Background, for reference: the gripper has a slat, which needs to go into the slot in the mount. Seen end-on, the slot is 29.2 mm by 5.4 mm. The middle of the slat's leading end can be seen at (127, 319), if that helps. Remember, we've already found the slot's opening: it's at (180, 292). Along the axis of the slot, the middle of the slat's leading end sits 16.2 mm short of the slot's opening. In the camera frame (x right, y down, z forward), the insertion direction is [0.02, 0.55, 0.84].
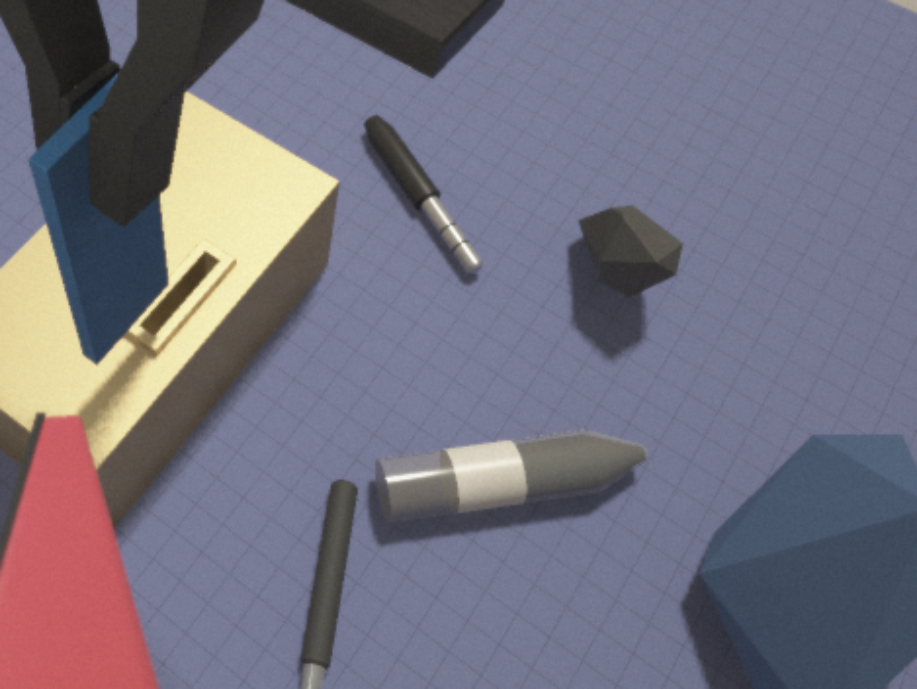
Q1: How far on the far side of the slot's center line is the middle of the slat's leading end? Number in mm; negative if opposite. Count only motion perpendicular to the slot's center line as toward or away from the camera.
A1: -14.5

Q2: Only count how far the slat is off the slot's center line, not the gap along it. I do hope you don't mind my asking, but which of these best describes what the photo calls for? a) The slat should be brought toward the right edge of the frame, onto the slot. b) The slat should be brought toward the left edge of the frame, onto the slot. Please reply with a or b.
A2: a

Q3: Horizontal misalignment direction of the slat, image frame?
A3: left

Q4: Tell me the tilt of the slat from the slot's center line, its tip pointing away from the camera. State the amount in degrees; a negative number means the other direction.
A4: 0

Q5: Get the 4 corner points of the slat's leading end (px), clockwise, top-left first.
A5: (155, 275), (169, 284), (97, 366), (83, 355)

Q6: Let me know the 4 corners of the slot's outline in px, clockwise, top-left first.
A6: (205, 250), (220, 260), (154, 336), (138, 325)

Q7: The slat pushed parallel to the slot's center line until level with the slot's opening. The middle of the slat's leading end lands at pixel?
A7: (132, 347)

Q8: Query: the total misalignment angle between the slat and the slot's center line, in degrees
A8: 0
